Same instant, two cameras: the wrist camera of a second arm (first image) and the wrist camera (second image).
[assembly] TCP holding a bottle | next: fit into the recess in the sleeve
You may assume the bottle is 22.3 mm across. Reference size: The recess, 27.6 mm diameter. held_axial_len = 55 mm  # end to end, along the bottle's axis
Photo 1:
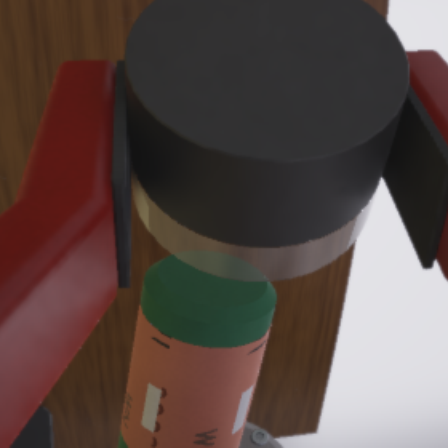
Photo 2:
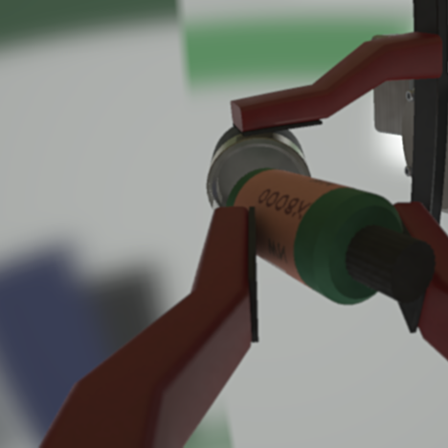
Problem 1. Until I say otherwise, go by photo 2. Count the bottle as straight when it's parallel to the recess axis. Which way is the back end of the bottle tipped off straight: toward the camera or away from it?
The back end is tipped toward the camera.

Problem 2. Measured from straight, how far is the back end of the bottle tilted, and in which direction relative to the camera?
12°, toward the camera

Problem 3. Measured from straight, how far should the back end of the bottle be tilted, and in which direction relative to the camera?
12°, away from the camera

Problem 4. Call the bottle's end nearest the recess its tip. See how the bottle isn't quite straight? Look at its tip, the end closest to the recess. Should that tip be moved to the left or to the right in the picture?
Right

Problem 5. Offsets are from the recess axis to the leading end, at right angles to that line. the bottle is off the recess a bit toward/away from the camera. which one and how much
toward, 5 mm

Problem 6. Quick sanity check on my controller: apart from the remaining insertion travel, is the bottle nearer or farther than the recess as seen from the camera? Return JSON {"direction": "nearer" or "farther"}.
{"direction": "nearer"}
